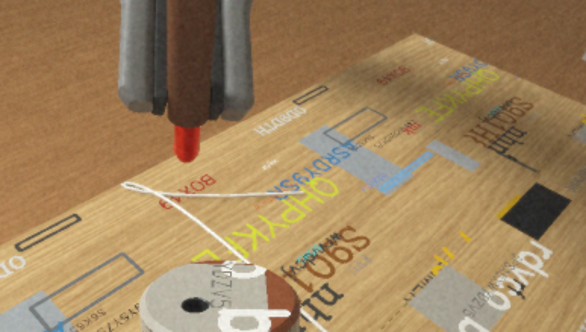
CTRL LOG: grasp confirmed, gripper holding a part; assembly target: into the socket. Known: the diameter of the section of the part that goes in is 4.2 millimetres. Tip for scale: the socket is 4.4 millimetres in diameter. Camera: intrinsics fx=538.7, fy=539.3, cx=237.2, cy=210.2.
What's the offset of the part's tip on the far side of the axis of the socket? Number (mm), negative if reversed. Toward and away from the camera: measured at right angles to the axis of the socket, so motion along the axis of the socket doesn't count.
6
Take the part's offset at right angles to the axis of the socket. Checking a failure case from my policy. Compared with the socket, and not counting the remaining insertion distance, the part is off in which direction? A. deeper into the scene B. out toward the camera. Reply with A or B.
A
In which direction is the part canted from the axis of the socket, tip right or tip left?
left
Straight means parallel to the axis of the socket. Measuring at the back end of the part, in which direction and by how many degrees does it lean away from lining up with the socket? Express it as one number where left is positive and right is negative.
-3°
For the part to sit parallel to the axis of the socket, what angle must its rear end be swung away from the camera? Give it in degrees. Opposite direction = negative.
24
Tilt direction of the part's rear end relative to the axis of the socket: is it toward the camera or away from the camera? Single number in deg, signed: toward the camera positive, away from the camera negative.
24
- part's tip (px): (186, 157)
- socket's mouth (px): (195, 305)
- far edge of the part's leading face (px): (186, 152)
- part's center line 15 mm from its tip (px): (189, 78)
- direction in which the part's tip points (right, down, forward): [-0.10, 0.68, 0.73]
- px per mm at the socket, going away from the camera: 3.2
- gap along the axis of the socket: 24 mm
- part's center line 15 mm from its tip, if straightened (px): (184, 63)
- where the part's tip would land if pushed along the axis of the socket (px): (188, 286)
